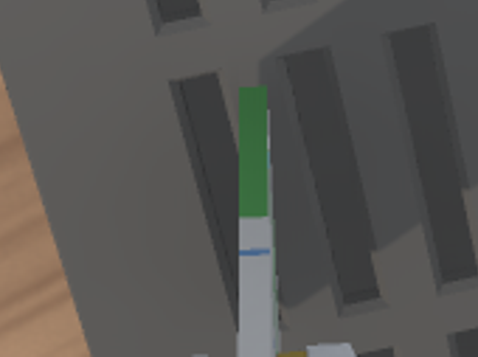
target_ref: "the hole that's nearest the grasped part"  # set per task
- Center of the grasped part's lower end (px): (259, 211)
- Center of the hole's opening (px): (231, 209)
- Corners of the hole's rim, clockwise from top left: (178, 85), (217, 77), (282, 325), (245, 333)
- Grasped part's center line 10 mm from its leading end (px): (260, 298)
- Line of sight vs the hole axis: 38°
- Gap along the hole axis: 1.4 mm
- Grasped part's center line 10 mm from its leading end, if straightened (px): (265, 296)
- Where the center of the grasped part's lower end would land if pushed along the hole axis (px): (259, 200)
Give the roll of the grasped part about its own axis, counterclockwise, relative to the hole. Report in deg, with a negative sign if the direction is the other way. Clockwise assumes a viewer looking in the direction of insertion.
-9
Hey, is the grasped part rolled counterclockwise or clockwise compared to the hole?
Clockwise
